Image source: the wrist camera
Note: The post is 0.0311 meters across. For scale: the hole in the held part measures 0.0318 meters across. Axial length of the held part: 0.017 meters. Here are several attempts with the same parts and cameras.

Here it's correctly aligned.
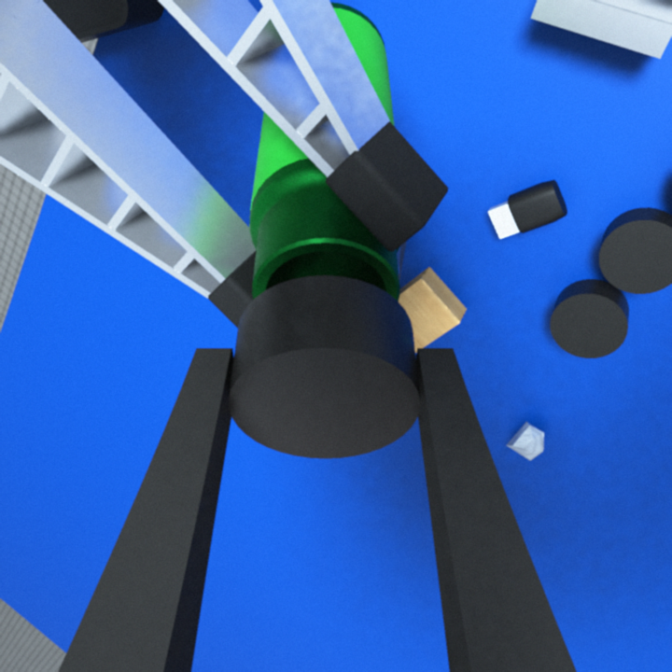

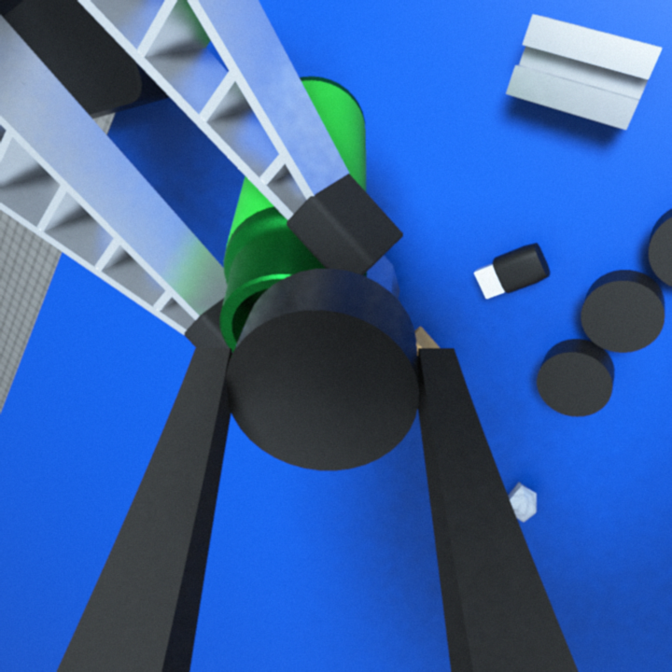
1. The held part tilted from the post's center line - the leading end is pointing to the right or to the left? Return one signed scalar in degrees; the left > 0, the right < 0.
-4.4
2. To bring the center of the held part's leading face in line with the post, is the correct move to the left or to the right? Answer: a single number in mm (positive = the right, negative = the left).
-9.2
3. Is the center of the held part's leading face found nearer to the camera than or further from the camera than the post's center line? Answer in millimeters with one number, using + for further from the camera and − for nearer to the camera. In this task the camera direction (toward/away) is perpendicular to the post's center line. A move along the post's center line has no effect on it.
-9.6
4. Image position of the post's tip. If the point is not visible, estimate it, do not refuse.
(288, 331)
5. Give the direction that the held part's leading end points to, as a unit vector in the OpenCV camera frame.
[0.09, -0.49, 0.87]

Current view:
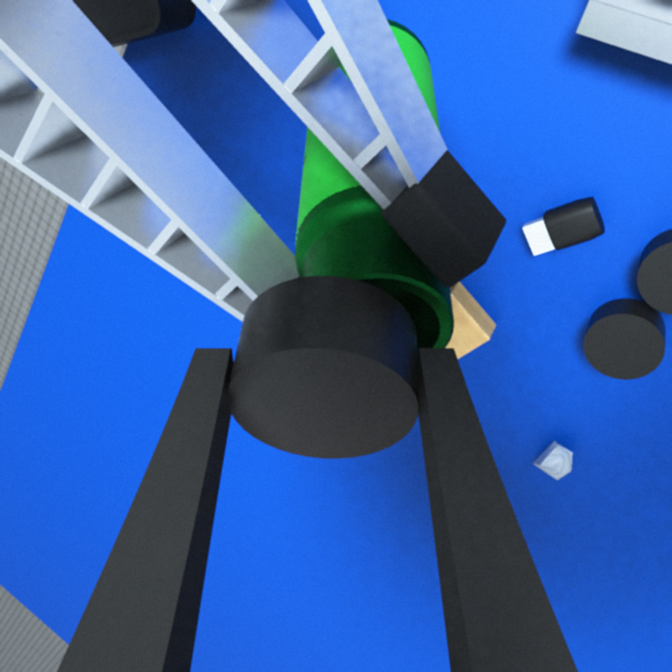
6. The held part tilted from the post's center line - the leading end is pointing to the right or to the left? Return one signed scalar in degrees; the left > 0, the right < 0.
-2.2
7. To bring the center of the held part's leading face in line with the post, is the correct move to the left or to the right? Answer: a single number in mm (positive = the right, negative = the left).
9.5
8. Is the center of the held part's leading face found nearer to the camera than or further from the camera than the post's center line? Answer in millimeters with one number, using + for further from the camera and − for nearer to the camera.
-0.7
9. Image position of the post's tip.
(376, 331)
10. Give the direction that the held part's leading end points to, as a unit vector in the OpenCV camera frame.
[0.07, -0.75, 0.66]

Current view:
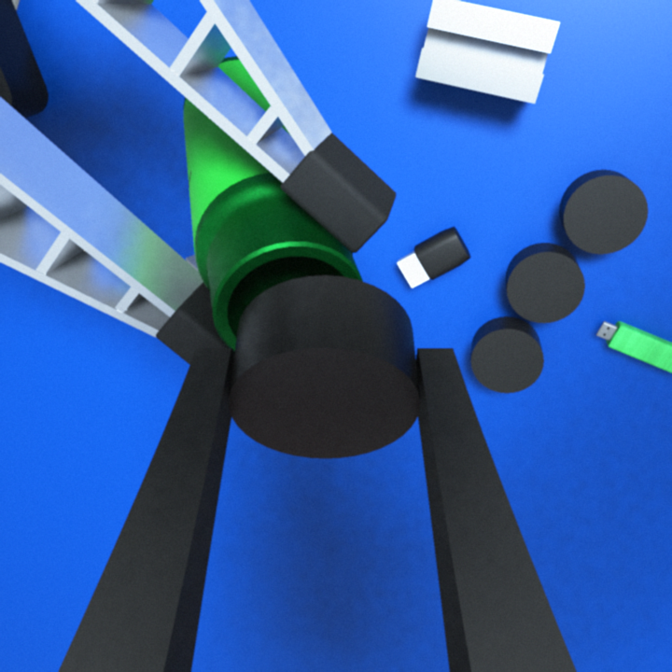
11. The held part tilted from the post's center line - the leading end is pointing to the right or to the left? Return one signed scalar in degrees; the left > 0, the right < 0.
-13.2
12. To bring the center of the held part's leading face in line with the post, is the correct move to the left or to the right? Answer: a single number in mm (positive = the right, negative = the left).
-5.1
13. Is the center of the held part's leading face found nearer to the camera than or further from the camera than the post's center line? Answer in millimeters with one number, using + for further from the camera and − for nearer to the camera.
4.3
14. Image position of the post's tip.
(291, 309)
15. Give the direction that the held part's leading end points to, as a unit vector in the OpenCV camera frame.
[0.00, -0.75, 0.66]

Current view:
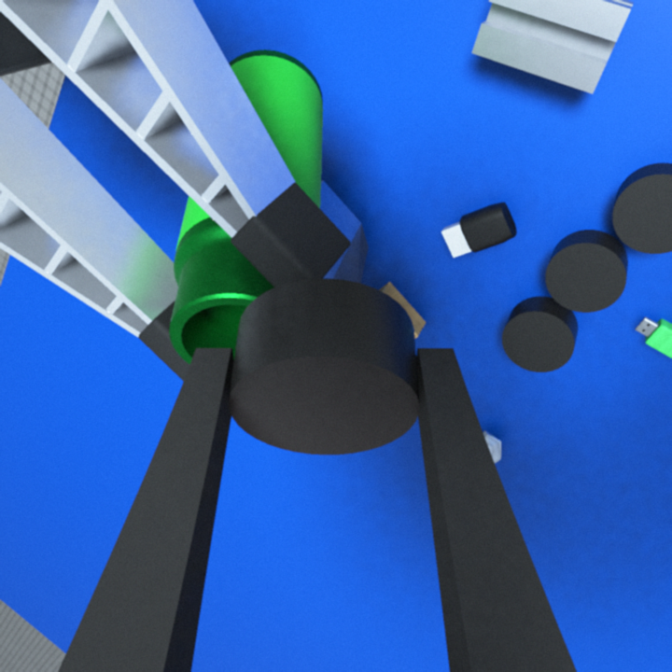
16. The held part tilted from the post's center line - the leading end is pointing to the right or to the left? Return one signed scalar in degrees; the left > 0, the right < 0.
-0.4
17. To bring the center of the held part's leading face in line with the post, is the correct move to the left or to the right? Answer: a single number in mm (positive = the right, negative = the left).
-18.7
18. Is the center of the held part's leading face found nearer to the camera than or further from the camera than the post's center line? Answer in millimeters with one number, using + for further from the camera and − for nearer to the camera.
-18.9
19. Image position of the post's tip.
(237, 342)
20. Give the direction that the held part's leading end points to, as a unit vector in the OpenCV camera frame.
[0.02, -0.80, 0.61]

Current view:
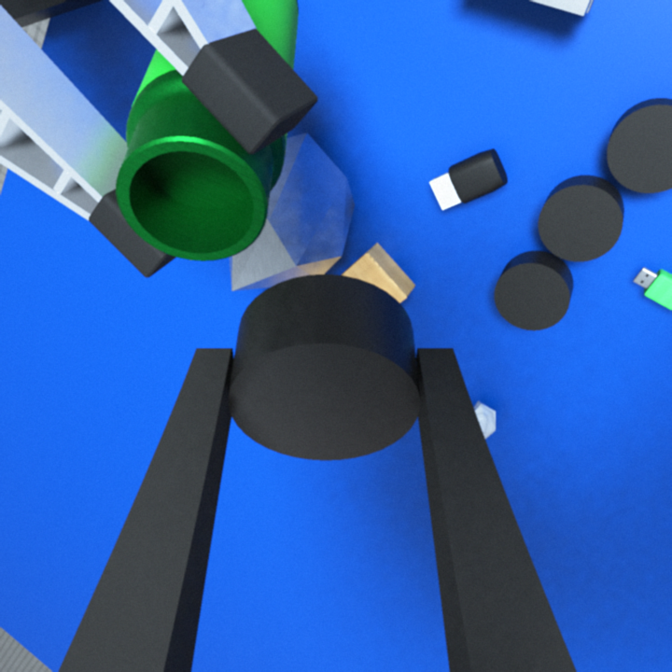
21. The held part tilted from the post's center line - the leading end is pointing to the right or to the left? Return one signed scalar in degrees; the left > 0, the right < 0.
-0.5
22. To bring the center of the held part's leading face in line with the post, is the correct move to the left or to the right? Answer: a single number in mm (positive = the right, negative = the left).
-30.0
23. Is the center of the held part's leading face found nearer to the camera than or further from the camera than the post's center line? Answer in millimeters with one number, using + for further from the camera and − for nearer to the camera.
9.8
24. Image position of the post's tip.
(192, 205)
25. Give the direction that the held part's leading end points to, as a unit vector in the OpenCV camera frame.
[0.01, -0.73, 0.69]

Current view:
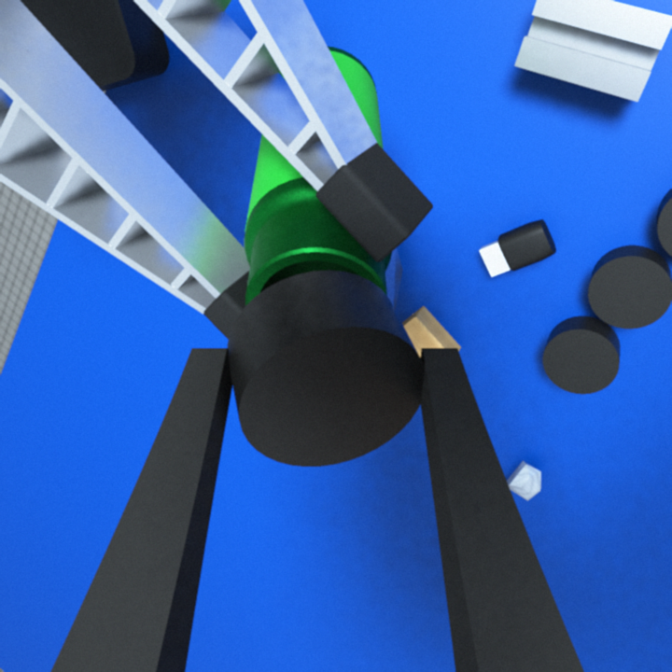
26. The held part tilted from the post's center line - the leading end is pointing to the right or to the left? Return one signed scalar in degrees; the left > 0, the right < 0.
14.0
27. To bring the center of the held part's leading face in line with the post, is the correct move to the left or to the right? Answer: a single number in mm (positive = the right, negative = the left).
0.3
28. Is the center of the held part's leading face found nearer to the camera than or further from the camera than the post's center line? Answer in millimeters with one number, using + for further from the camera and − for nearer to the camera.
-3.0
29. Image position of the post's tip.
(316, 307)
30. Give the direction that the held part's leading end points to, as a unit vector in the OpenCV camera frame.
[-0.24, -0.62, 0.74]

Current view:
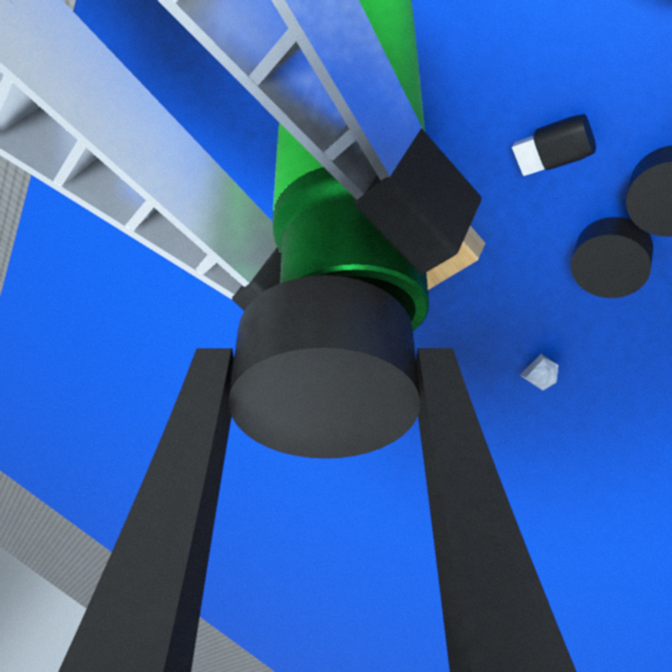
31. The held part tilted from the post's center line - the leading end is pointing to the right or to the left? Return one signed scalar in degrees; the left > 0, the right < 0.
0.2
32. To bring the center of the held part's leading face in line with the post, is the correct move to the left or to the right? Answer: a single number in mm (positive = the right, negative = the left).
5.7
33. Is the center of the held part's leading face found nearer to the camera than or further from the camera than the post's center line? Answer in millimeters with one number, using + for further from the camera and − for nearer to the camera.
-1.9
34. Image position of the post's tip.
(353, 312)
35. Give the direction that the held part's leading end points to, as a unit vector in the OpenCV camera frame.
[0.00, -0.75, 0.66]
